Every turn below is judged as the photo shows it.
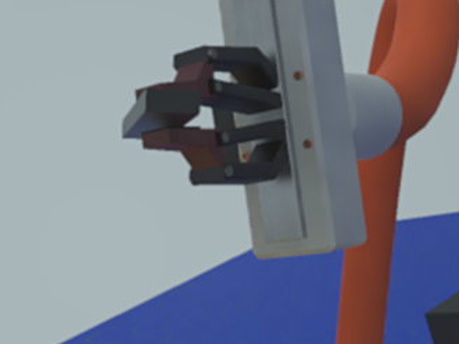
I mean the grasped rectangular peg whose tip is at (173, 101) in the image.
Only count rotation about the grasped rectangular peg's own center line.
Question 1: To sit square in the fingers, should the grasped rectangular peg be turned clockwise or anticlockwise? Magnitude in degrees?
10.6 degrees anticlockwise
